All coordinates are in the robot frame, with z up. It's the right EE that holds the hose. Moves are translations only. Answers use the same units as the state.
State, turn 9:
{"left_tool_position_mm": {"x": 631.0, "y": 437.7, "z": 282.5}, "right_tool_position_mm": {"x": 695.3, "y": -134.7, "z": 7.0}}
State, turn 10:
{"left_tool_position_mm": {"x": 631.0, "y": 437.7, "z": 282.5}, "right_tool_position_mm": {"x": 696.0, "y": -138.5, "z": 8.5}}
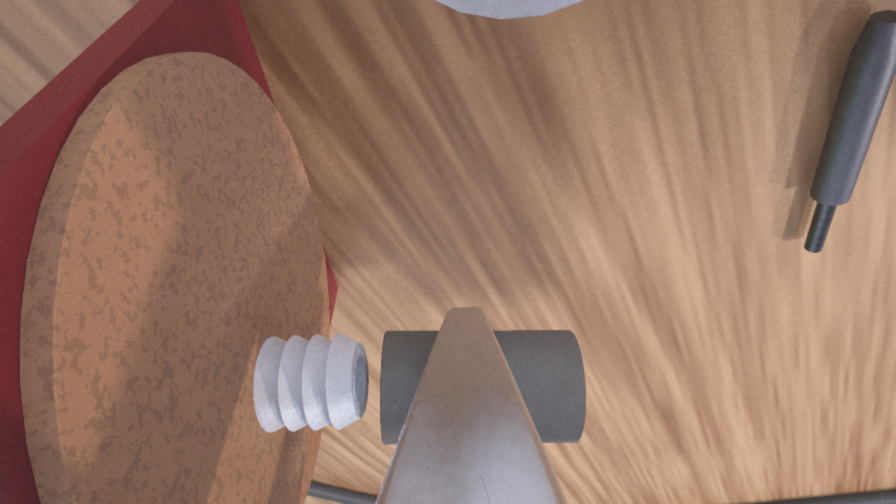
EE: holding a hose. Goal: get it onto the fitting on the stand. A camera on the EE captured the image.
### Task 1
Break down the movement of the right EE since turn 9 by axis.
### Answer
{"x": 0.7, "y": -3.8, "z": 1.5}
